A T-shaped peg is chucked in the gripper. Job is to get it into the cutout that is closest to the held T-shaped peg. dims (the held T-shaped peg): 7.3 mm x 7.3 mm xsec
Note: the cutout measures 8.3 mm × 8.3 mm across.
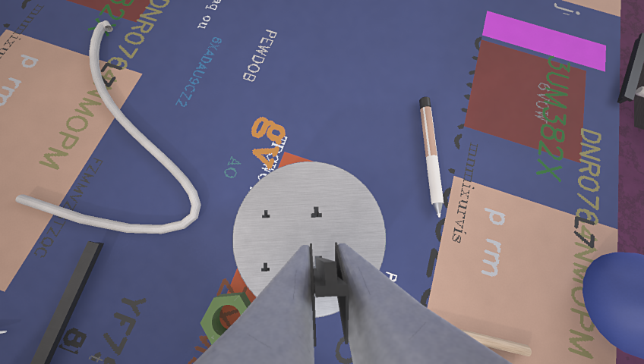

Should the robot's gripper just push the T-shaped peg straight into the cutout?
Yes. It's lined up and straight, so push it straight in.
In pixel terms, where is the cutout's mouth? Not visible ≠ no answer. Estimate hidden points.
(318, 264)
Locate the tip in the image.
(318, 265)
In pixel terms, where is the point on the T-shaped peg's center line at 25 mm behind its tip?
(320, 267)
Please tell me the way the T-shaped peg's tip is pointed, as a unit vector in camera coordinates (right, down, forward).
[-0.04, 0.28, 0.96]
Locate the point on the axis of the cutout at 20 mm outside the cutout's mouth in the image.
(320, 266)
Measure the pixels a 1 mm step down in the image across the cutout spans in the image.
2.1
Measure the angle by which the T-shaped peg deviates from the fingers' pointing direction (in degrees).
32.9
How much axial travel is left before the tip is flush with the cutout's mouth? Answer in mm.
Unclear from nearly end-on: probably 0 to 15 mm. A side view would settle it.
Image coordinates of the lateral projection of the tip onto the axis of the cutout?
(318, 264)
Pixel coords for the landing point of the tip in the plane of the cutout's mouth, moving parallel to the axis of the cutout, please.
(318, 264)
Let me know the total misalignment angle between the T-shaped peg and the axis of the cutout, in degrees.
0.1
